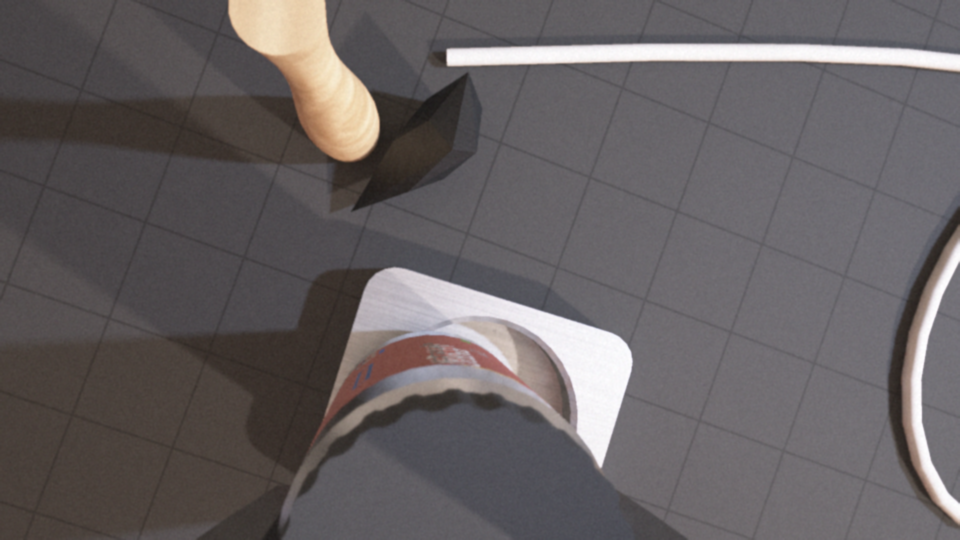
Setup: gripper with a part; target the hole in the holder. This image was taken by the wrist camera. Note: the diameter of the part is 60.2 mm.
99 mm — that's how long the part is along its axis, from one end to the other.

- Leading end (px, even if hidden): [429, 426]
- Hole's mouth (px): [476, 419]
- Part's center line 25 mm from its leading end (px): [433, 449]
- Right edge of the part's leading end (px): [517, 423]
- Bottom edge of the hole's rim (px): [476, 516]
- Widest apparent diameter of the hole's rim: 197 px
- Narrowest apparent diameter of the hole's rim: 191 px
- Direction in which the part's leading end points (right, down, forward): [-0.13, 0.00, 0.99]

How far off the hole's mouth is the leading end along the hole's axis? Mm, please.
Unclear from nearly end-on: probably 2 to 24 mm. A look from the side would help.
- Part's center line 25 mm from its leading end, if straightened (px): [429, 450]
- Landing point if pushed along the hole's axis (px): [428, 420]

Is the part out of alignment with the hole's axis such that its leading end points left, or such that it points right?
Left

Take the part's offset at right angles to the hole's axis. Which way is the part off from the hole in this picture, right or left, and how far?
Left, 15.4 mm

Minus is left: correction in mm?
15.4 mm
